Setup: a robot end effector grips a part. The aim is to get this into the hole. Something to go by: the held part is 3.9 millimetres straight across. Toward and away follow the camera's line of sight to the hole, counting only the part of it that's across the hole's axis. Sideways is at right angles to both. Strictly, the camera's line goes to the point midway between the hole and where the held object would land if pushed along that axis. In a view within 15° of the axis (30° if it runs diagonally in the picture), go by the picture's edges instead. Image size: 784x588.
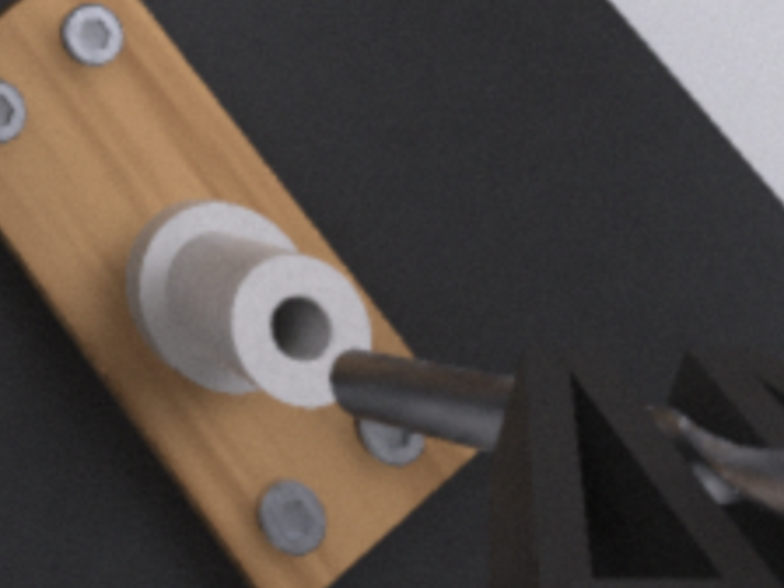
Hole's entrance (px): x=301, y=329
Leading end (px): x=356, y=382
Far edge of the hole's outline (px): x=330, y=343
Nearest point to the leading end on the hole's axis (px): x=393, y=370
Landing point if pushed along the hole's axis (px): x=268, y=340
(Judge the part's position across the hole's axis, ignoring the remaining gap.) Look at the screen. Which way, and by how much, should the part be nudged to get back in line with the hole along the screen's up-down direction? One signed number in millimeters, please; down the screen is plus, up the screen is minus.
-2 mm
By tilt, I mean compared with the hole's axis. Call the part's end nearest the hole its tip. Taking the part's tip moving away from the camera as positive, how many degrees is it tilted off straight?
-5°
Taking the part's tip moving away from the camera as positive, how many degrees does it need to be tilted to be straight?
5°
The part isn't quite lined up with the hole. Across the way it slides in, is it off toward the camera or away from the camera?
toward
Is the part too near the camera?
Yes
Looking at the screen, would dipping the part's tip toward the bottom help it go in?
No
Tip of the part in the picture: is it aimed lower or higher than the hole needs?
lower
